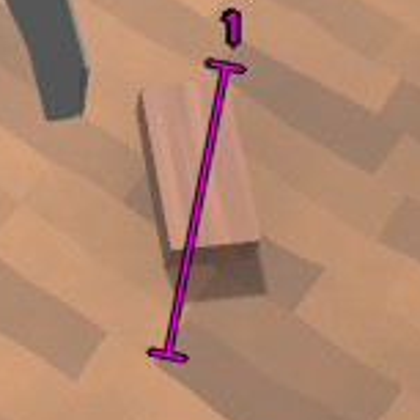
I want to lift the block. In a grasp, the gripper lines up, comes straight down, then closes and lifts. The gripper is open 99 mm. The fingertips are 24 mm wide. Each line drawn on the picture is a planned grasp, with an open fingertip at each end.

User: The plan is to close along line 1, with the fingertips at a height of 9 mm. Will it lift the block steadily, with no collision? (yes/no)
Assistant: yes
